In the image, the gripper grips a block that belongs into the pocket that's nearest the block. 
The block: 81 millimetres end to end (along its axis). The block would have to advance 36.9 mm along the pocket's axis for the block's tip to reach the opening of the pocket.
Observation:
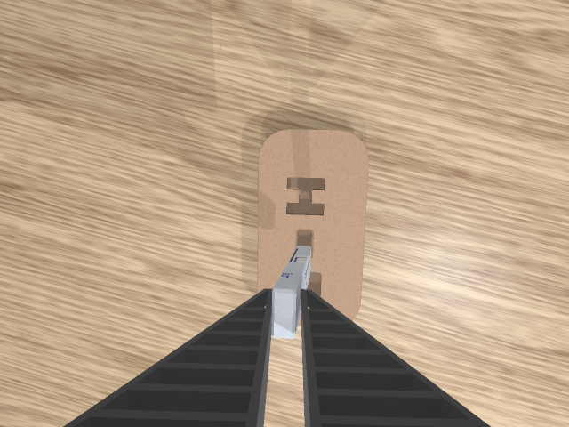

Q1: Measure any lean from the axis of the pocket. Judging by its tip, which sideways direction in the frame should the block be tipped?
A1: Left
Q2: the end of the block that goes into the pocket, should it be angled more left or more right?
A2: left
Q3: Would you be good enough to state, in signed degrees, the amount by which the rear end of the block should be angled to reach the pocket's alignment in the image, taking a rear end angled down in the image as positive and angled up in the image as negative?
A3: +5°
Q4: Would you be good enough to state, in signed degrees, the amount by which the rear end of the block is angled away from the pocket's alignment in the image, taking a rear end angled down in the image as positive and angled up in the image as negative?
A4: -5°
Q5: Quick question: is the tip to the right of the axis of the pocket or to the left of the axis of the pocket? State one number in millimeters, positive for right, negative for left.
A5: 0
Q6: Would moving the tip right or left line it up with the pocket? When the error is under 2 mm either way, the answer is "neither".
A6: neither
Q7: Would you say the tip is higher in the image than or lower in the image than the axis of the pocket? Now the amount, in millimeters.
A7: higher, 1 mm
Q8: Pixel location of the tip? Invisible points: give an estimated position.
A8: [303, 260]
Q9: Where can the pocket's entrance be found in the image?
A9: [304, 243]
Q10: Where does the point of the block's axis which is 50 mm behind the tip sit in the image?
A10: [293, 286]
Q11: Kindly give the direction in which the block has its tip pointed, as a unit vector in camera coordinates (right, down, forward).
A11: [0.13, -0.08, 0.99]
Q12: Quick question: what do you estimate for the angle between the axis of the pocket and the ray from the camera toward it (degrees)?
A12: 15°
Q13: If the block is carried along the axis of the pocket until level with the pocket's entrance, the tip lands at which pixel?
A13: [304, 242]
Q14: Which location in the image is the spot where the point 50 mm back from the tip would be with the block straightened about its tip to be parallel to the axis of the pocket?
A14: [301, 297]
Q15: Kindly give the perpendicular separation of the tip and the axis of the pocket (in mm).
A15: 1 mm
